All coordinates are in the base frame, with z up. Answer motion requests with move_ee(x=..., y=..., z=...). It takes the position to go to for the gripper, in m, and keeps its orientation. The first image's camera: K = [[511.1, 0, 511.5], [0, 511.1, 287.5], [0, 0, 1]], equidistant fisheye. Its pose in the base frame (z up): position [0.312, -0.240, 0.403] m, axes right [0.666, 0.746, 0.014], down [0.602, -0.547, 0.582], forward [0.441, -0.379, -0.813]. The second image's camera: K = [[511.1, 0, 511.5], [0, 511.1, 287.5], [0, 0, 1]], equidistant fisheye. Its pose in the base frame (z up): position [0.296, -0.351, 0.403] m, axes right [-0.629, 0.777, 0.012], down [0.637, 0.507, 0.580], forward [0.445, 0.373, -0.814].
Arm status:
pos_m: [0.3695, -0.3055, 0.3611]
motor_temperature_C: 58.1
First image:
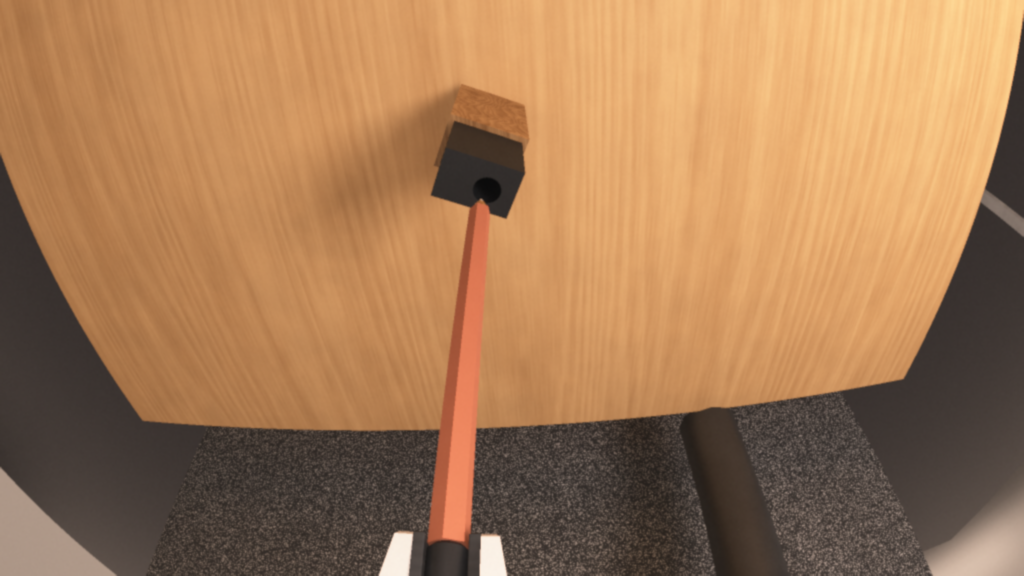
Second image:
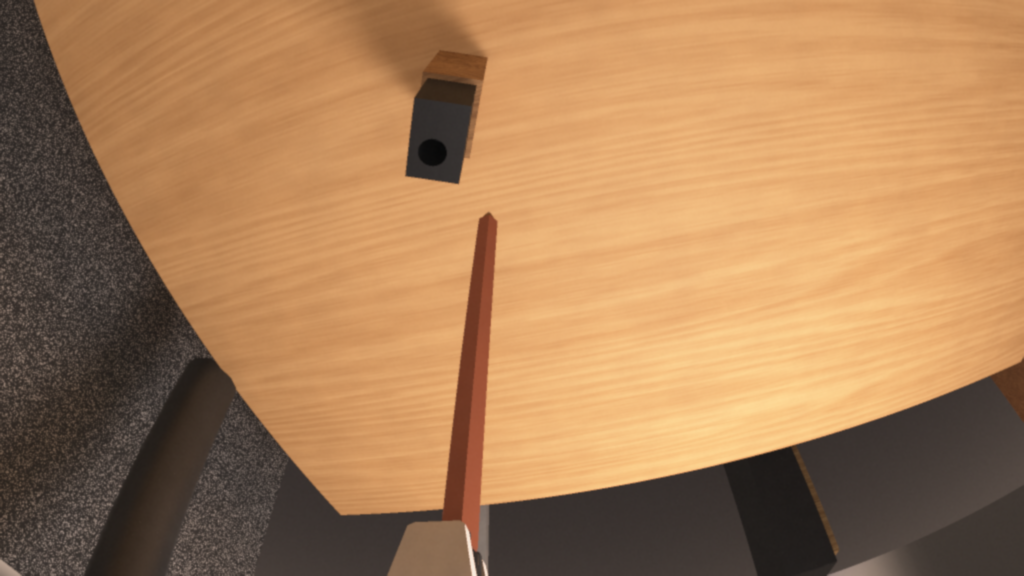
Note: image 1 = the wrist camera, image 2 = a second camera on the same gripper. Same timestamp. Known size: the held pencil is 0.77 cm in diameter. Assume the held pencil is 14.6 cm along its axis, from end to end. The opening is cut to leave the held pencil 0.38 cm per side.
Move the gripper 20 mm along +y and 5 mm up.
move_ee(x=0.3695, y=-0.2855, z=0.3661)

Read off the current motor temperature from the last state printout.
58.1 C

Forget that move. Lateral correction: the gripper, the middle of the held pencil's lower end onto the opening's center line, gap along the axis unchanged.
move_ee(x=0.3927, y=-0.3273, z=0.3611)
